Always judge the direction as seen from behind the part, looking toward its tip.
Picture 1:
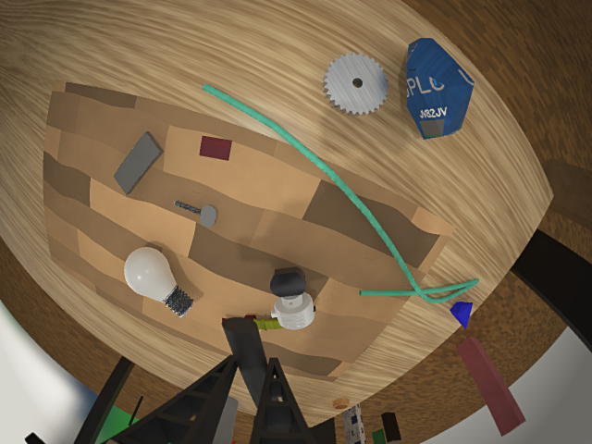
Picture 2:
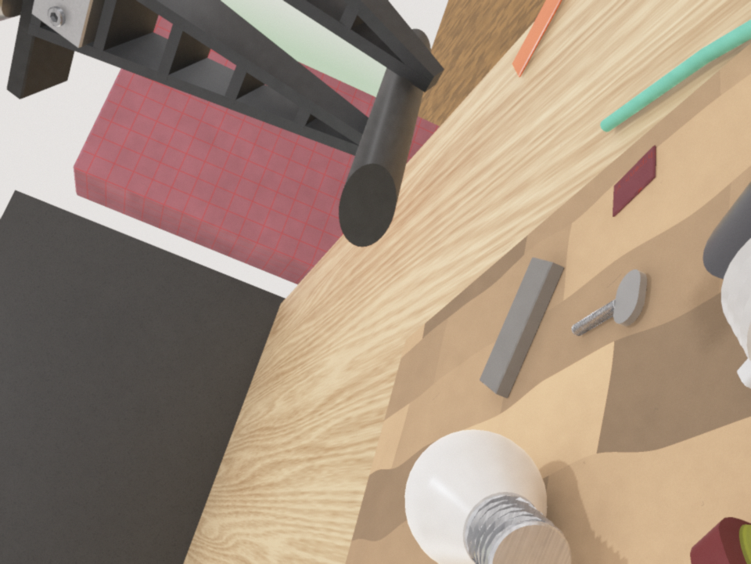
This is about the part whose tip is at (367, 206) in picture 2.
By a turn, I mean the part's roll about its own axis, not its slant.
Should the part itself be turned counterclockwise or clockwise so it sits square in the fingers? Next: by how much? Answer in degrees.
counterclockwise, 13.4°
